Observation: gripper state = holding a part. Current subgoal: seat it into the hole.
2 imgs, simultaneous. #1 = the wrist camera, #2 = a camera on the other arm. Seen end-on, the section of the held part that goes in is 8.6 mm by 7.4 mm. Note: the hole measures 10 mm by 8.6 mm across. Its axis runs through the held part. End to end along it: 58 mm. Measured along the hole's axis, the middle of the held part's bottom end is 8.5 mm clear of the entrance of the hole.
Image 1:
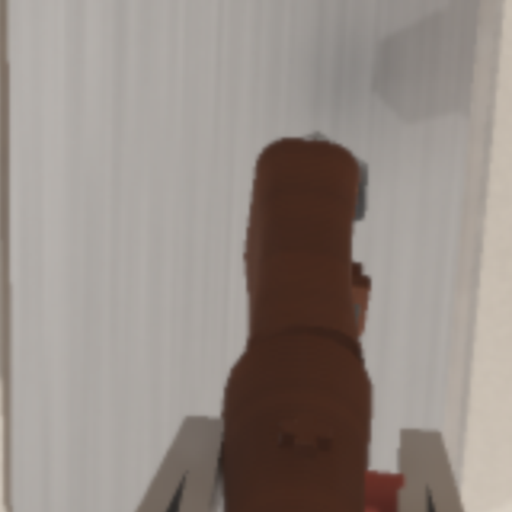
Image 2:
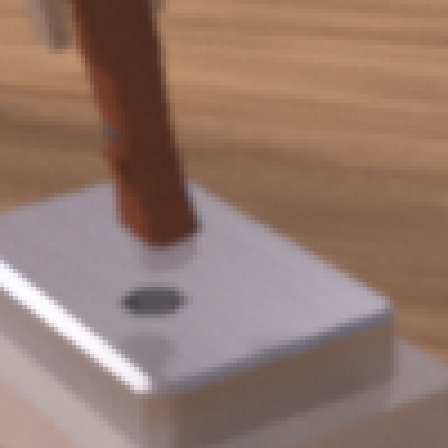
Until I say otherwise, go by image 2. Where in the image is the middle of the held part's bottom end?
x=167, y=258
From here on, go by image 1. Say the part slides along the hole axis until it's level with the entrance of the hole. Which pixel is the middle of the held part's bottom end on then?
x=320, y=134
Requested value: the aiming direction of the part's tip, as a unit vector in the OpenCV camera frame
[0.03, -0.42, 0.90]
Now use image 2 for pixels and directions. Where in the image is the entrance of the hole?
x=153, y=301
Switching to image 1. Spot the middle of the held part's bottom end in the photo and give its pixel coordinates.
x=302, y=182
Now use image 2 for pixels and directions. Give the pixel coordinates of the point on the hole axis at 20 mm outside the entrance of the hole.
x=146, y=168
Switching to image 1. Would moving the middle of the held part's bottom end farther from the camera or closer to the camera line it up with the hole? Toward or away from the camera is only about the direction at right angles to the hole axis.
Farther
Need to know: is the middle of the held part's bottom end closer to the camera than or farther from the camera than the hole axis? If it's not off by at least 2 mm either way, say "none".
Closer
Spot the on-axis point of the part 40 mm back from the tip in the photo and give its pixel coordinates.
x=295, y=482
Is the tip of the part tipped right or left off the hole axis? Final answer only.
Left
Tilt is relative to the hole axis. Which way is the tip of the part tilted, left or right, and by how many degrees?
Left, 9 degrees
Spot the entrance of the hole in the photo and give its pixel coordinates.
x=314, y=185
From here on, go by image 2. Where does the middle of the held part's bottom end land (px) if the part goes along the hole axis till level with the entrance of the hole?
x=169, y=314
